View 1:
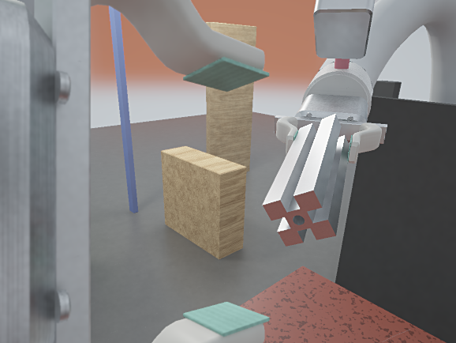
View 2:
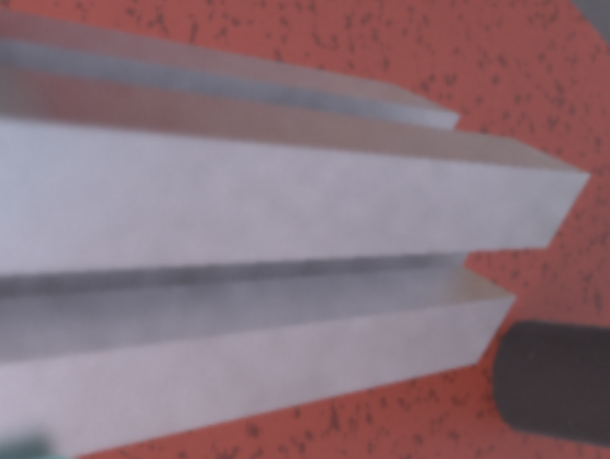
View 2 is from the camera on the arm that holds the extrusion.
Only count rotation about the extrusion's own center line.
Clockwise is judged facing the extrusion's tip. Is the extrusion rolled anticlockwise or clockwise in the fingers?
anticlockwise
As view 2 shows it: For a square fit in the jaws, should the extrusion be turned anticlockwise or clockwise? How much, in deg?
29 degrees anticlockwise
